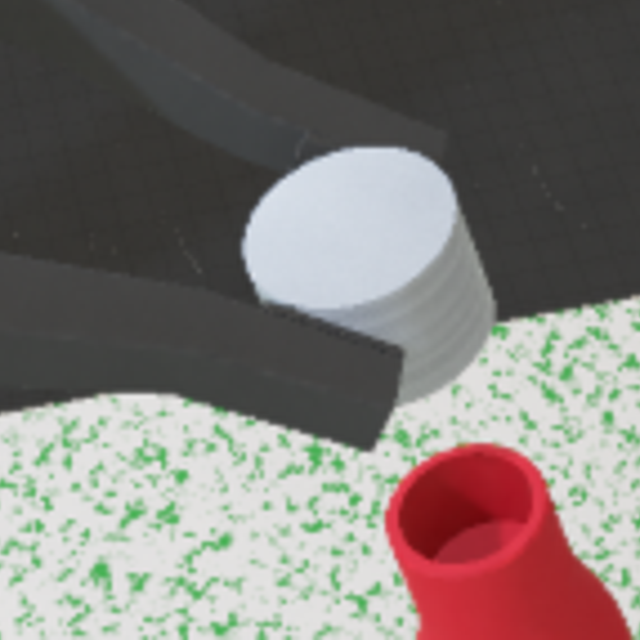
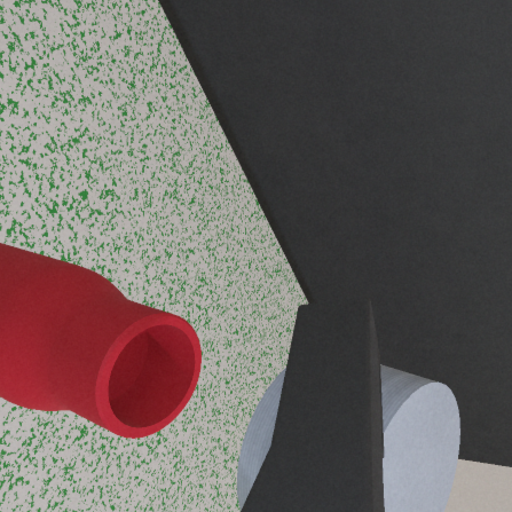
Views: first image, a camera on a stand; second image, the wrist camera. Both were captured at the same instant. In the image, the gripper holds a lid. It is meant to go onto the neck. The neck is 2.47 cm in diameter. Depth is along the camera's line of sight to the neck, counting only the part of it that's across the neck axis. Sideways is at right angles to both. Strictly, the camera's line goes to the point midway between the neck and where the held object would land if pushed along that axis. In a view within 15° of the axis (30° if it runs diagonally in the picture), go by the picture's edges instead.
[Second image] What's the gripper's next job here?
It's lined up and straight, so slide it straight on.
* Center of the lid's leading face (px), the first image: (390, 328)
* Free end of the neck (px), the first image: (465, 507)
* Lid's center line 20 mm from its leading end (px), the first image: (349, 228)
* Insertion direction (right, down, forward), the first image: [0.33, 0.80, 0.50]
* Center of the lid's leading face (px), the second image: (303, 439)
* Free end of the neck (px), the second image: (154, 375)
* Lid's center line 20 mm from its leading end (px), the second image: (410, 484)
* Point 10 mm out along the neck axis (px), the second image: (189, 390)
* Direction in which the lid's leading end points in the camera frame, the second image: [-0.82, -0.15, 0.55]
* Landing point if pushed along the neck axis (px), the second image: (152, 377)
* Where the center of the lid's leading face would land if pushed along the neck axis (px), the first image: (462, 507)

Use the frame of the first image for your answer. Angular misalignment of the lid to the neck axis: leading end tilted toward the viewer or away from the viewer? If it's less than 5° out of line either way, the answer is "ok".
ok
